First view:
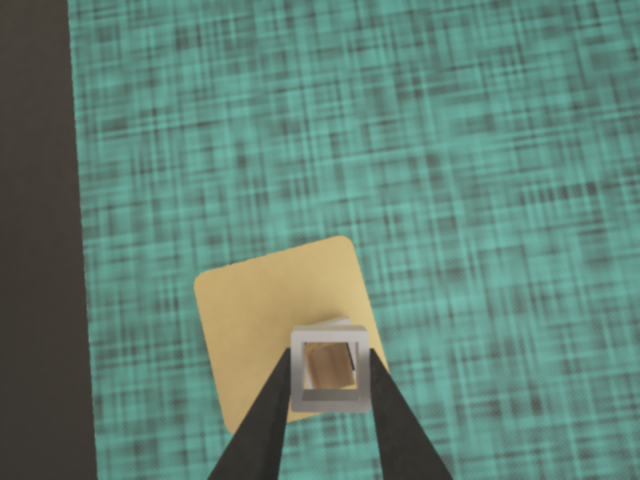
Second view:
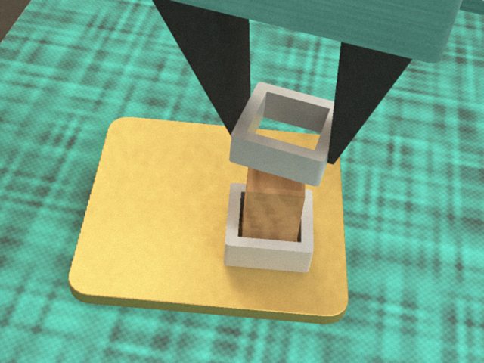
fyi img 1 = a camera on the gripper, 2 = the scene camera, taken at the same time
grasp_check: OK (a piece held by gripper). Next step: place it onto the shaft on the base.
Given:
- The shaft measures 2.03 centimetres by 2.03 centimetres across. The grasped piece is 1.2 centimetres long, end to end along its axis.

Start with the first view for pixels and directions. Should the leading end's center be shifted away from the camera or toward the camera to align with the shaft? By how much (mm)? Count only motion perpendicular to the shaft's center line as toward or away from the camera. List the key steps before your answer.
The first view: leading end at (329, 361), shaft at (329, 369)
The second view: leading end at (285, 145), shaft at (277, 171)
Let g be the gap along the axis, d the offset away from the first view's camera, and s the offset to the right in the first view
s ≈ 0.3 mm
In the first view it looks -3.2 mm out along the axis: 0.32 g + 0.95 d = -3.2
In the second view it looks 9.5 mm out along the axis: 0.73 g - 0.68 d - 0.13 s = 9.5
Solving: g = 7.6 mm, d = -5.9 mm
Answer: 5.9 mm away

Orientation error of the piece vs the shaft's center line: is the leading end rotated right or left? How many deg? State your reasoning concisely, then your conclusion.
Leading end at (329, 361)
10 mm back along its center line: (330, 369)
If it were straight, that would be at (329, 369)
The difference has a component of 0.3 px right
At about 2.4 px/mm, that's 0.3 / 2.4 = 0.1 mm
Its rear end leans asin(0.1 / 10) = 1° that way, so its leading end points left
Answer: 1° left

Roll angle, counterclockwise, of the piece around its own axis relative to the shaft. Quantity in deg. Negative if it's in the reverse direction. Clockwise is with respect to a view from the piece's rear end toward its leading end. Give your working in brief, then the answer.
Across its leading end, its midline runs from (294, 361) to (365, 361)
Matched to the shaft, that would run from (295, 371) to (364, 352)
So it's rolled about 15° clockwise
Answer: -15

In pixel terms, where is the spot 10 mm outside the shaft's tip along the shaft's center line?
(329, 377)

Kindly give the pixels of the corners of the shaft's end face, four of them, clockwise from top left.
(306, 355), (342, 346), (352, 383), (316, 393)

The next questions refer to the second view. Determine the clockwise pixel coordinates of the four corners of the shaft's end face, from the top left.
(253, 152), (301, 156), (301, 191), (251, 186)

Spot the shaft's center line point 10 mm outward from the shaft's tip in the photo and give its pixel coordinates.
(280, 150)

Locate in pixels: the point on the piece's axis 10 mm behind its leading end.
(288, 124)

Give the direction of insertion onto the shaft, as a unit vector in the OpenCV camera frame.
[-0.08, 0.71, 0.70]

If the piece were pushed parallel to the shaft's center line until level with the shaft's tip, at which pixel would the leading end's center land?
(282, 160)

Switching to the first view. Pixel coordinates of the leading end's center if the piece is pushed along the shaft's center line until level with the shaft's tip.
(329, 356)
